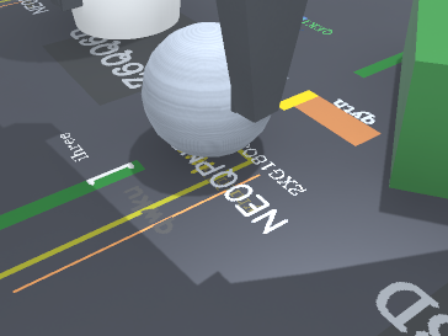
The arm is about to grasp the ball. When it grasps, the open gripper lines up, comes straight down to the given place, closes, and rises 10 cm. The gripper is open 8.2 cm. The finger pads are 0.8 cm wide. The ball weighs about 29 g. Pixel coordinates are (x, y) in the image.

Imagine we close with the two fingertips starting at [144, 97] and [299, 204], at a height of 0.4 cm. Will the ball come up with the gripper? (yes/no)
yes
